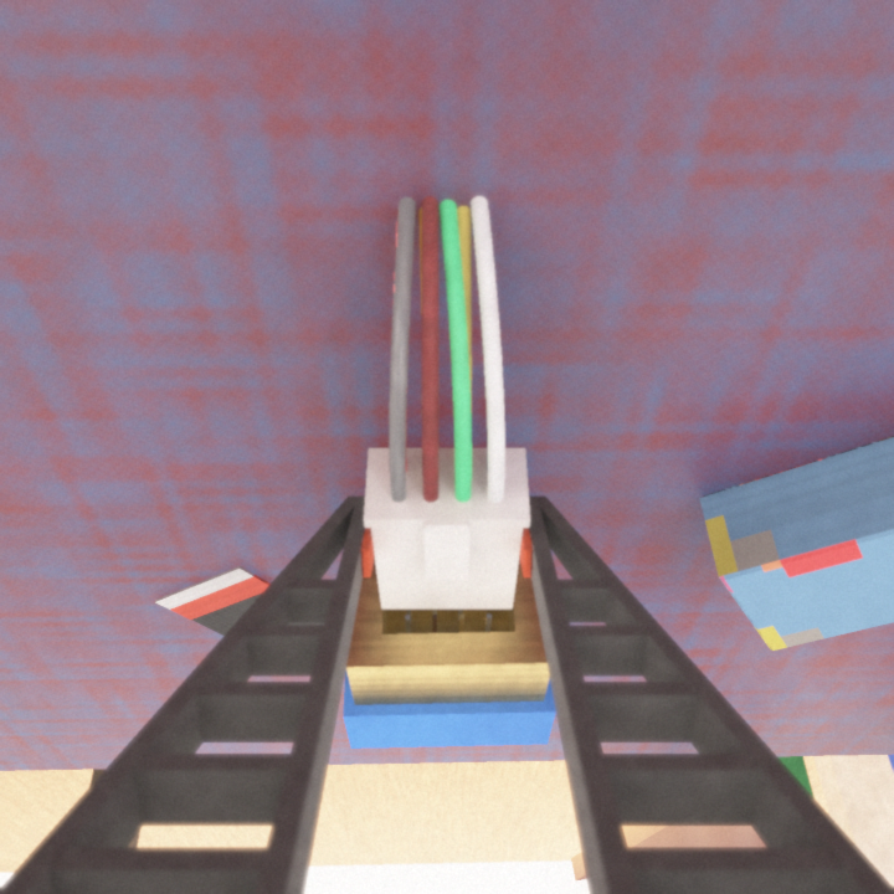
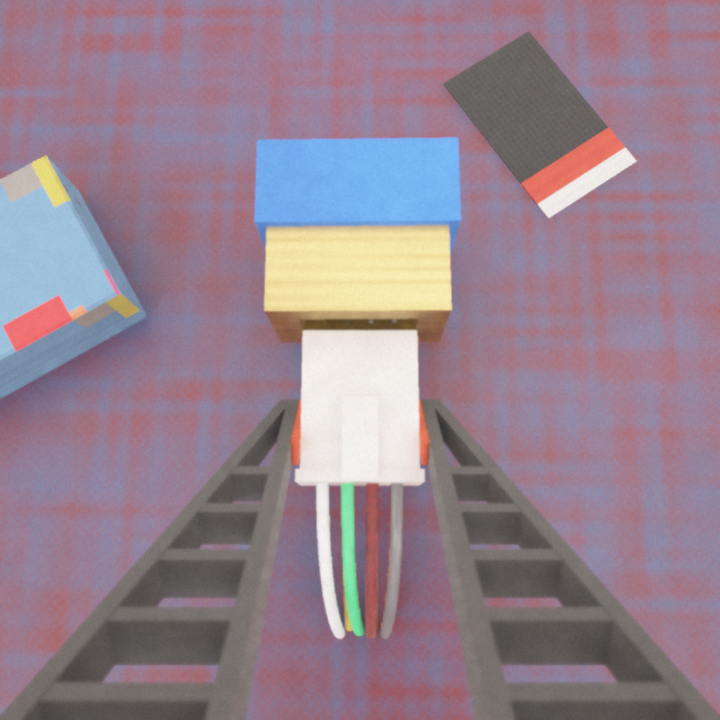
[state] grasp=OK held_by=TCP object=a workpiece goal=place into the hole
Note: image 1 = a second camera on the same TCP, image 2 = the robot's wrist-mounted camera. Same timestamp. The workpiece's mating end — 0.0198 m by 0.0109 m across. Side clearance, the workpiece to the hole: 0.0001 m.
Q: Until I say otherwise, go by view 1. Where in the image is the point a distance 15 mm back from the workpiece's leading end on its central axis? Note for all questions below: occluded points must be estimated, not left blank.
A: (446, 526)

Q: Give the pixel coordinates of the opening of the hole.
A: (448, 599)

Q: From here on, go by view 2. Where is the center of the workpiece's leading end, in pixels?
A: (360, 337)

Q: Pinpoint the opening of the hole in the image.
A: (359, 327)

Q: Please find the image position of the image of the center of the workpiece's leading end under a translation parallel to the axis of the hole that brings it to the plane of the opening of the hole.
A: (360, 332)

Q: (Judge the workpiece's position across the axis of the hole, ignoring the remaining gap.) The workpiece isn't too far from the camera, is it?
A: Yes, it is.

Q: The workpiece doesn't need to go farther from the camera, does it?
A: No, it doesn't.

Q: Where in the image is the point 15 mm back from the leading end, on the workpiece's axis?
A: (360, 420)

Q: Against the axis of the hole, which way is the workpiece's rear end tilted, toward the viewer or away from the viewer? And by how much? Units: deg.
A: Toward, 1°

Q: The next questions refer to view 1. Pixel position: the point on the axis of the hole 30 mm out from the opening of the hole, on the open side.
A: (448, 487)

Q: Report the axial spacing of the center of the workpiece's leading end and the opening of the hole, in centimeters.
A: 0.10 cm

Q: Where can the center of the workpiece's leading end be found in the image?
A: (446, 577)

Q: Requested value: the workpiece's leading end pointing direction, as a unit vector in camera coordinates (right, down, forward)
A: [0.00, 0.60, 0.80]

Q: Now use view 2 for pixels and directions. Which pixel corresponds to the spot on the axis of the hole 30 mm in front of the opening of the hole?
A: (359, 500)

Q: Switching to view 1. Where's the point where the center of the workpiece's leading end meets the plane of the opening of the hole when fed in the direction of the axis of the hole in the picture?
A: (446, 580)

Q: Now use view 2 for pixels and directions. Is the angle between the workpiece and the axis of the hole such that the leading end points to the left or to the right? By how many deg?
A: 0°

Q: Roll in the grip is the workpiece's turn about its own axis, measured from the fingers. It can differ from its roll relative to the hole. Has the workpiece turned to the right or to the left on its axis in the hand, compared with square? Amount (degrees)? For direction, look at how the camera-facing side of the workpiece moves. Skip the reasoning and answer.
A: 0°
